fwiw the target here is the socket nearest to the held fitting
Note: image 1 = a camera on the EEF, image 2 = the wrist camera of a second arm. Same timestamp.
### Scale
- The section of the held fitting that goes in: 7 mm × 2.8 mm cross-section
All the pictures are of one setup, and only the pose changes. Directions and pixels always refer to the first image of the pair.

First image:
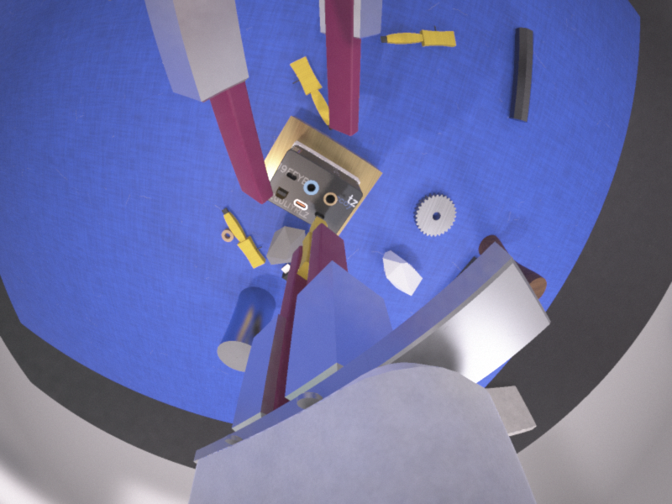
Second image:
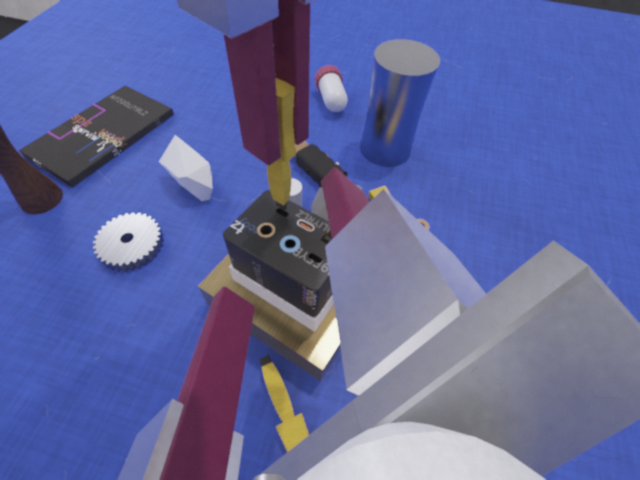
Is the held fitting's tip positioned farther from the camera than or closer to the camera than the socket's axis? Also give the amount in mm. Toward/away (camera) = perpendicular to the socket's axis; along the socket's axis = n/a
0 mm
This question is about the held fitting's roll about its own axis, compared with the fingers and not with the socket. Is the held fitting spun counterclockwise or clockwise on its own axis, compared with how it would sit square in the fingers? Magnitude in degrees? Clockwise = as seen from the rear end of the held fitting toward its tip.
Counterclockwise, 9°
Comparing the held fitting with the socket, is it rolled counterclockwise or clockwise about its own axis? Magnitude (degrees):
0°
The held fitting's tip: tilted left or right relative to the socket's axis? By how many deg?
0°

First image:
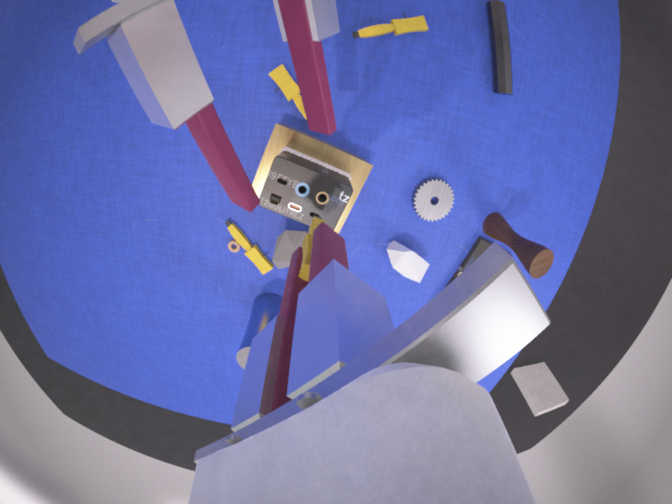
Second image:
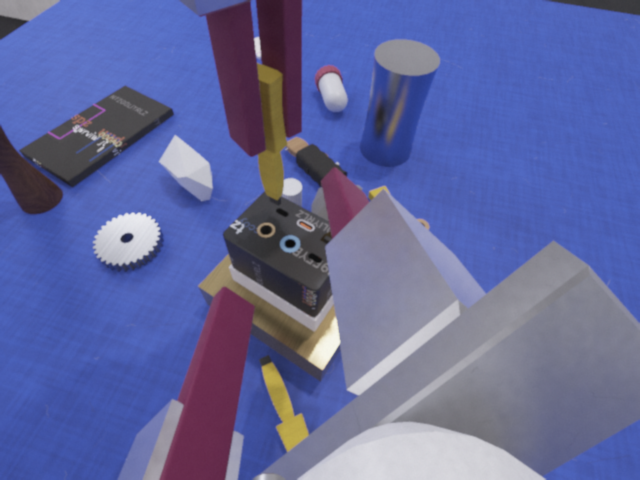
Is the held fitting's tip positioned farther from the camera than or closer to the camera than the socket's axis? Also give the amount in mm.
Closer, 2 mm
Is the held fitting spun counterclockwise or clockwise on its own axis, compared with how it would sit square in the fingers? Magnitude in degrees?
Counterclockwise, 18°
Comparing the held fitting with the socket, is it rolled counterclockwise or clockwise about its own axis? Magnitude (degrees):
Counterclockwise, 1°
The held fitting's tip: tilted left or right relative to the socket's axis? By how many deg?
Left, 1°
